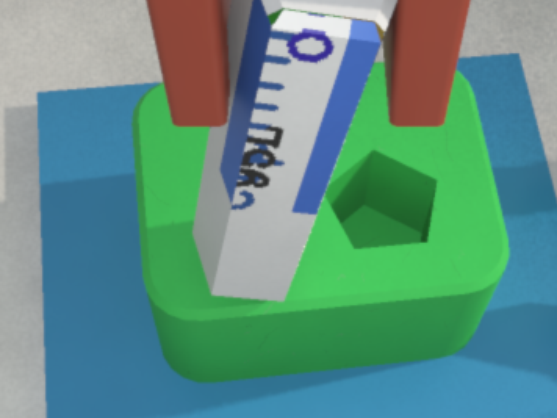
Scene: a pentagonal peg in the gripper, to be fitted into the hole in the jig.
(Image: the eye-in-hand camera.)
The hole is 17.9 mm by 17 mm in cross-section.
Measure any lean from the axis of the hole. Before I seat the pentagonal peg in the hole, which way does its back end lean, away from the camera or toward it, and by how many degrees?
Away from the camera, by 3 degrees.
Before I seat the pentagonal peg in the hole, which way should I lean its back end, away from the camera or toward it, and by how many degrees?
Toward the camera, by 3 degrees.
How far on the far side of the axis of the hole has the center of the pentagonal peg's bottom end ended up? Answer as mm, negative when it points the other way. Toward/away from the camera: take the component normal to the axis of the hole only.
-12.5
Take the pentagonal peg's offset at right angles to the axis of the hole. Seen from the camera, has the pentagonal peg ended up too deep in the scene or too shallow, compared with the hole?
Too shallow
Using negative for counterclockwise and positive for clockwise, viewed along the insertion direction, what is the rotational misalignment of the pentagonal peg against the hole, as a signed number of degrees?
+8°
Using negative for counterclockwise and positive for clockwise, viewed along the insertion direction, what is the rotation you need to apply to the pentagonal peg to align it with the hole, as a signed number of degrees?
-8°
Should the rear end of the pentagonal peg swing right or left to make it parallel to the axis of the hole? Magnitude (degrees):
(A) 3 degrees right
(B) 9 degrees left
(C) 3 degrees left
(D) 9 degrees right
B
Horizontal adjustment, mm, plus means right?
19.1 mm
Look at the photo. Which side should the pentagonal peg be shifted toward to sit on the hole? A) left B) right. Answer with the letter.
B
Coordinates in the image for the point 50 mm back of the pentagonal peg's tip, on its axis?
(316, 15)
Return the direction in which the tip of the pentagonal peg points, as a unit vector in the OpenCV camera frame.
[-0.19, 0.41, 0.89]
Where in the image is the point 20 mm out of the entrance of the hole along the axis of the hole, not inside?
(399, 123)
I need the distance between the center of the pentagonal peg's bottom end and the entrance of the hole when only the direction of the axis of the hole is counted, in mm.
1.3 mm
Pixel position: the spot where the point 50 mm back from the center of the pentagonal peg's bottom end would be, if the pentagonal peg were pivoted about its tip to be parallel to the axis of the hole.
(238, 22)
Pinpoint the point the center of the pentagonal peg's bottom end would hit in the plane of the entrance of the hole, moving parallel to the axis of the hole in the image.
(248, 262)
